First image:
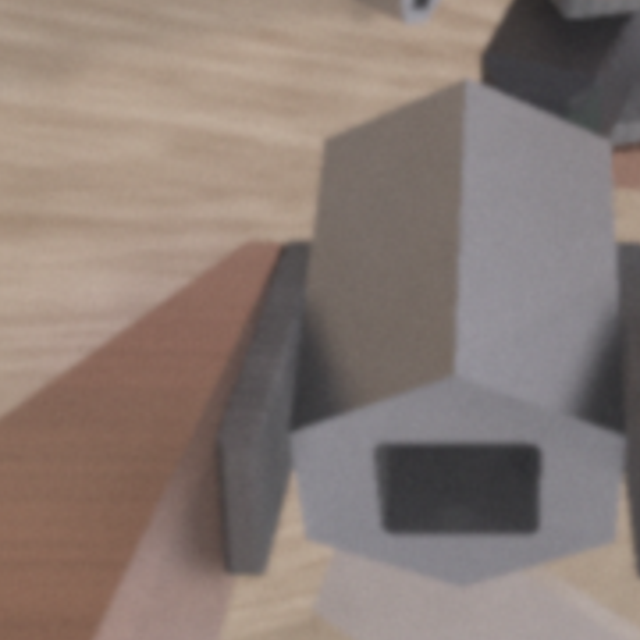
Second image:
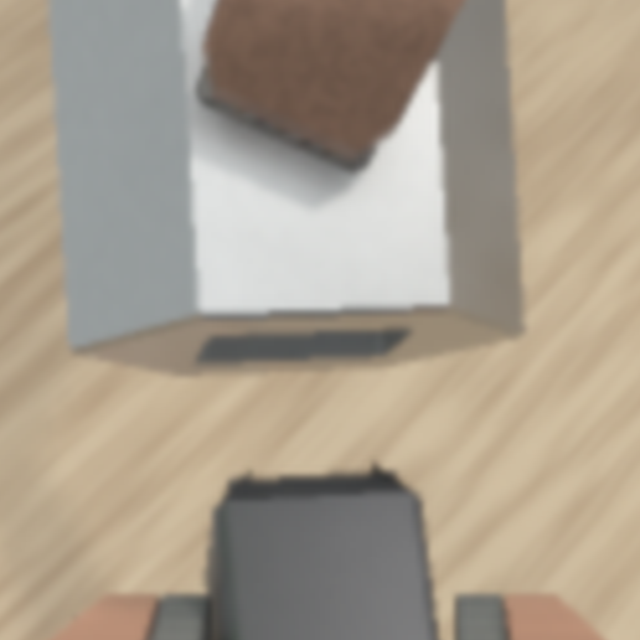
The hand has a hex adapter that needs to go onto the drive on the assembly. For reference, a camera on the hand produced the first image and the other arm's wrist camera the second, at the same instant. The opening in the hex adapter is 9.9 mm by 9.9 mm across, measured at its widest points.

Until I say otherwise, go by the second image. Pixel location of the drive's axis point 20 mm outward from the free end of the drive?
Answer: [264, 131]

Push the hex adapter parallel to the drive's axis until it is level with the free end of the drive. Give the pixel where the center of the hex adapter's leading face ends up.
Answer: [319, 511]

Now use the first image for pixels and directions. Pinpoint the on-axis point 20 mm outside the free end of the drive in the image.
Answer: [432, 323]

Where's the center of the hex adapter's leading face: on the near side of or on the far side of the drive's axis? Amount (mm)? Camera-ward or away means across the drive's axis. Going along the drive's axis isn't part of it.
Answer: Near side, 0.3 mm

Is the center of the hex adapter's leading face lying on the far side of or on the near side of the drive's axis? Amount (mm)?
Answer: Near side, 0.3 mm

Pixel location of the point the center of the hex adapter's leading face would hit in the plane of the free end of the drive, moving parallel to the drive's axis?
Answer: [510, 115]

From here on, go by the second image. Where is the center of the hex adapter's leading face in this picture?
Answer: [301, 346]

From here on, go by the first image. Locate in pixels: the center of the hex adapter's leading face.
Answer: [468, 195]

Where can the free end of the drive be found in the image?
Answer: [531, 128]

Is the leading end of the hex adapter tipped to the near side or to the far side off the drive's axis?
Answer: Far side

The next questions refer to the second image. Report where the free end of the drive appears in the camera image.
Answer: [305, 498]

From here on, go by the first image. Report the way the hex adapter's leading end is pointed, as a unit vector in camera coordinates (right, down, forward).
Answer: [0.01, -0.74, 0.67]

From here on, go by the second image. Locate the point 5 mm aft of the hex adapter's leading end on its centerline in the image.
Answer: [295, 244]

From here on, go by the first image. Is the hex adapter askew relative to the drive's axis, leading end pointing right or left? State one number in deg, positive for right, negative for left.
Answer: -18

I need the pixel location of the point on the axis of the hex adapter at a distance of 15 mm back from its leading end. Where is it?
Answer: [463, 360]

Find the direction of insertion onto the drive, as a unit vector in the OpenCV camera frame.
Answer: [0.34, -0.70, 0.62]

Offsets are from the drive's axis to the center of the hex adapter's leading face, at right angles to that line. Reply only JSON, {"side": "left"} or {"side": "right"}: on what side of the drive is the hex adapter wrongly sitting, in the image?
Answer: {"side": "left"}

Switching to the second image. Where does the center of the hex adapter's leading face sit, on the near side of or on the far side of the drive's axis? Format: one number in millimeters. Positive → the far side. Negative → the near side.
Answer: 1.8
